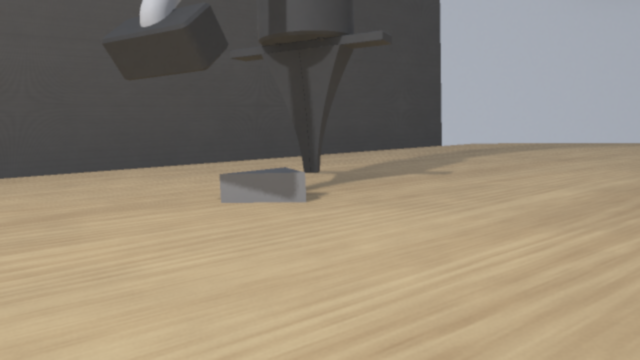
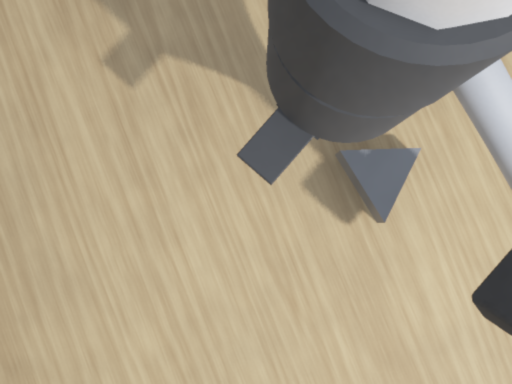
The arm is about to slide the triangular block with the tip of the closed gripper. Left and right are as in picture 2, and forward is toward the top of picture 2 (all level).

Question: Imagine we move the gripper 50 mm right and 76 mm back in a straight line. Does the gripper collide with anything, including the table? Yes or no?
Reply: Yes
